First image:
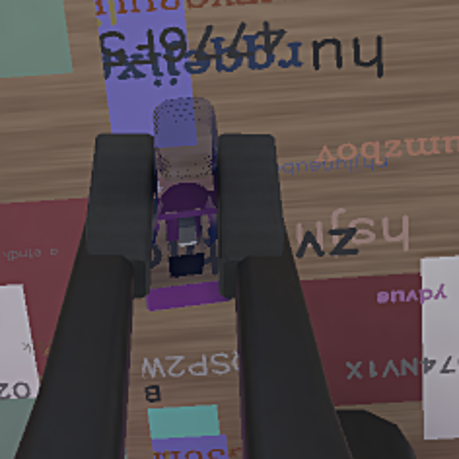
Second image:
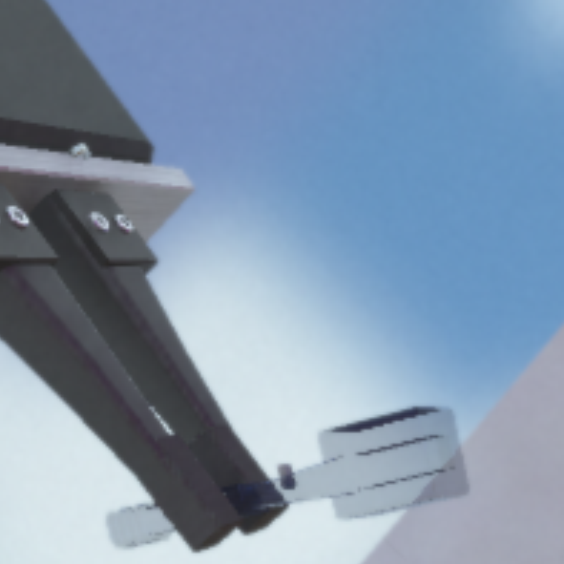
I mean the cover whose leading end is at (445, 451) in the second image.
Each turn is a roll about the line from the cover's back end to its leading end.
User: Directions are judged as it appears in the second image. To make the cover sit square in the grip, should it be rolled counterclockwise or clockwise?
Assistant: counterclockwise

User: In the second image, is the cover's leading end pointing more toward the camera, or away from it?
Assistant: toward
